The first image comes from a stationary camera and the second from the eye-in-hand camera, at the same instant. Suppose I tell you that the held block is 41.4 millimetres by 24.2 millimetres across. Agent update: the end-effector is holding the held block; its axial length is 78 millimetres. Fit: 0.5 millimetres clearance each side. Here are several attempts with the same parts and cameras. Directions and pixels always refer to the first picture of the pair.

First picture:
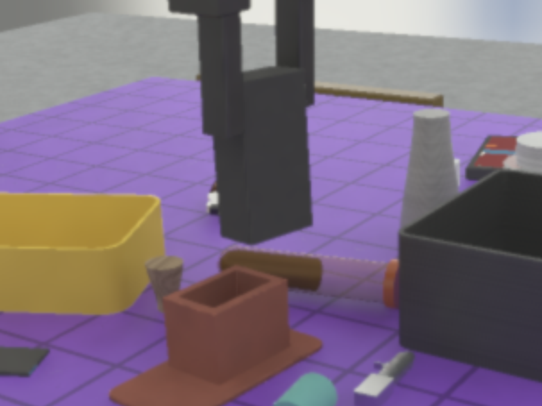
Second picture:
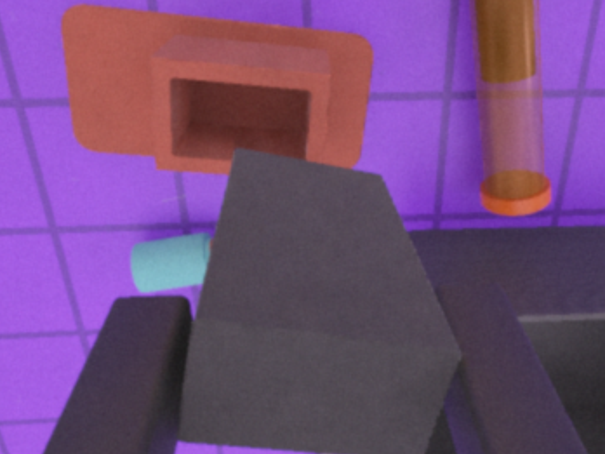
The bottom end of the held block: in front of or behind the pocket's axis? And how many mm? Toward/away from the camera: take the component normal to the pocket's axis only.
6.1 mm behind
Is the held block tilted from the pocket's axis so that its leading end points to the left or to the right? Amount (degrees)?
1° right
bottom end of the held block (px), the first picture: (267, 231)
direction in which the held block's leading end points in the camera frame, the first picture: [0.06, 0.95, 0.32]

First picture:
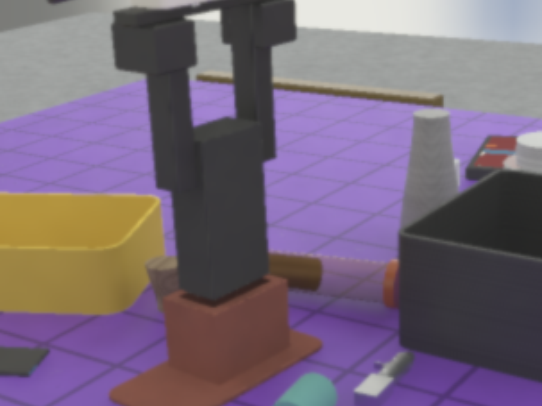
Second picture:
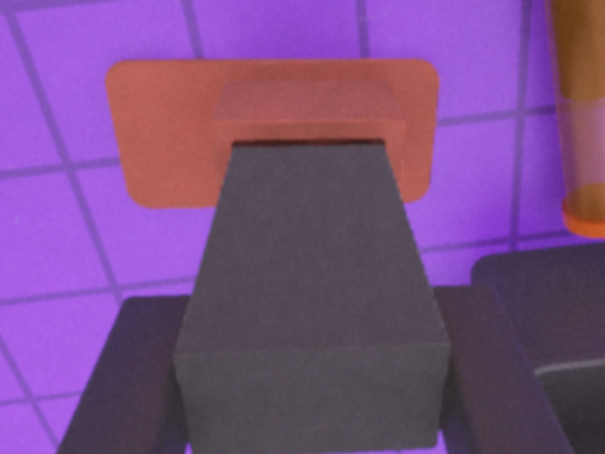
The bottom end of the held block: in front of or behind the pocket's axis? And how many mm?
0.0 mm
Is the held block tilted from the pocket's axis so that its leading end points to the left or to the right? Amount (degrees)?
0°
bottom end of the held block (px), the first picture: (225, 281)
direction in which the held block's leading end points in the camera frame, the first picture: [0.04, 0.93, 0.37]
